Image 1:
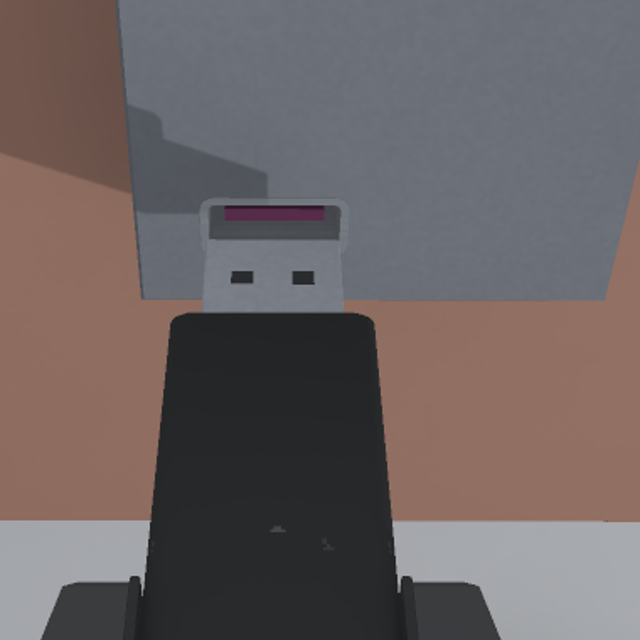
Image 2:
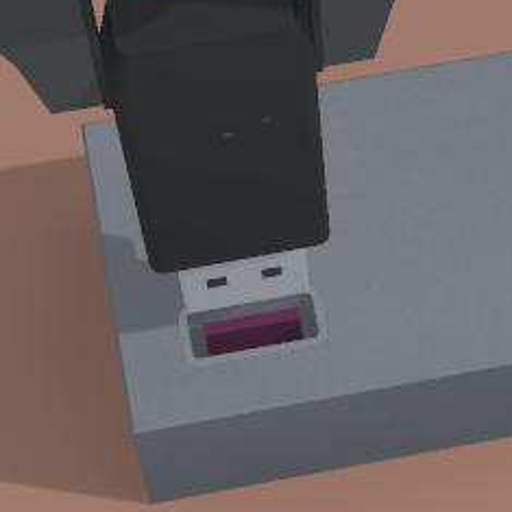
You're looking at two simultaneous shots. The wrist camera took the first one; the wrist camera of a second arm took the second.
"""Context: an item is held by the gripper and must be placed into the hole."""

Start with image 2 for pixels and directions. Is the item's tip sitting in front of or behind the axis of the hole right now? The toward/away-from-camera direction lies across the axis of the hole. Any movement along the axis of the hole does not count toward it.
behind
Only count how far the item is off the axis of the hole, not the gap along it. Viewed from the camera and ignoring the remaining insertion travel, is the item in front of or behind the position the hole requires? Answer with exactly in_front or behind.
behind
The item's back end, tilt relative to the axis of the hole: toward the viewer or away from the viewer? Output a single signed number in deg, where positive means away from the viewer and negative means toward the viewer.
-1
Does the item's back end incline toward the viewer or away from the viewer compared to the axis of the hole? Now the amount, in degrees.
toward, 1°
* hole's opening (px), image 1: (274, 227)
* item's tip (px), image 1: (272, 257)
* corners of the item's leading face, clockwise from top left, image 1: (206, 237), (339, 238), (337, 277), (208, 277)
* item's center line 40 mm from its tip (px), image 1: (270, 623)
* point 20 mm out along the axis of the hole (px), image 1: (275, 365)
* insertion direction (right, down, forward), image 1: [0.00, -0.67, 0.74]
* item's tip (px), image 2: (244, 283)
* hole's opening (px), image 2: (252, 325)
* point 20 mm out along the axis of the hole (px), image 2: (238, 227)
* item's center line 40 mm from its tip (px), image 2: (210, 65)
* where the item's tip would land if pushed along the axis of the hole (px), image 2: (249, 314)
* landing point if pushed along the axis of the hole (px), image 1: (272, 216)
